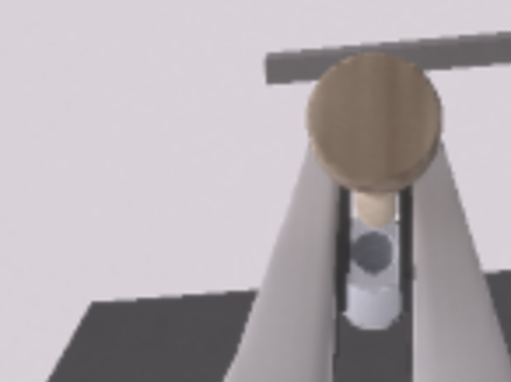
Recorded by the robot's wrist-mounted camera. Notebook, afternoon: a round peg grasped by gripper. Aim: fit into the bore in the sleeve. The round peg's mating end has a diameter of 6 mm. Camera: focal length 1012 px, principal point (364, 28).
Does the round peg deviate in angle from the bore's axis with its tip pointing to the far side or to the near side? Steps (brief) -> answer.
Tip at (376, 207)
30 mm back along its center line: (375, 150)
If it were straight, that would be at (378, 119)
The difference has a component of 30.1 px to the near side
At about 7.67 px/mm, that's 30.1 / 7.67 = 3.9 mm
Its back end leans asin(3.9 / 30) = 7° that way, so its tip points to the far side
So: Far side

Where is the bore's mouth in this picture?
(373, 251)

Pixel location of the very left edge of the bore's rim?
(352, 250)

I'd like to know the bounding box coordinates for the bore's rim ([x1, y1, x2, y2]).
[352, 230, 394, 271]

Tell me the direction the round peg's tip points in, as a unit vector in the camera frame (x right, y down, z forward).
[0.02, 0.39, 0.92]

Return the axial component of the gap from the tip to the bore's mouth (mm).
19.4

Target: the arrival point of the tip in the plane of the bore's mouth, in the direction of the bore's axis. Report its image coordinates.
(375, 249)
